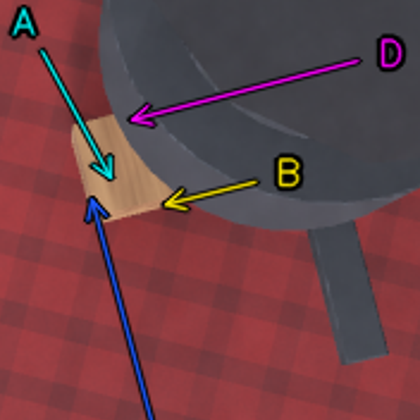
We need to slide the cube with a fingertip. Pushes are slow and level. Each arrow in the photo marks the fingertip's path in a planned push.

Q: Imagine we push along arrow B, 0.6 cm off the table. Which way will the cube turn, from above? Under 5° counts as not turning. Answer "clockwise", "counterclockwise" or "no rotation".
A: clockwise
